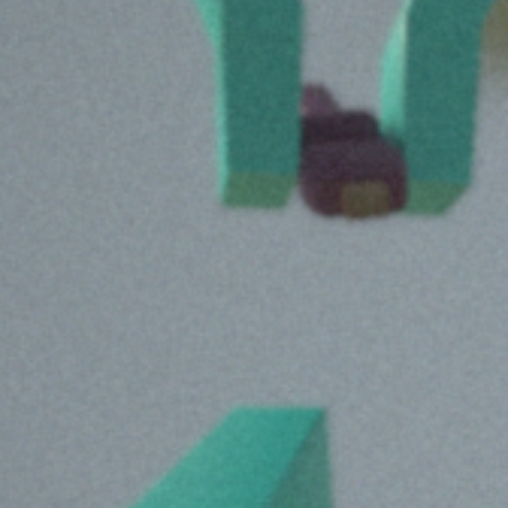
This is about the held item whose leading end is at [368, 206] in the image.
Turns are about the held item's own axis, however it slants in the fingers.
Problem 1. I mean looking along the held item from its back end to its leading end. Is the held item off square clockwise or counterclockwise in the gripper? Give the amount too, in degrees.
8° clockwise
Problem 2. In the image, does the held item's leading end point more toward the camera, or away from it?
toward
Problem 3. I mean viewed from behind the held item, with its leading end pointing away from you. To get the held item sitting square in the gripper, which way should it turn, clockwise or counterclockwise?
counterclockwise
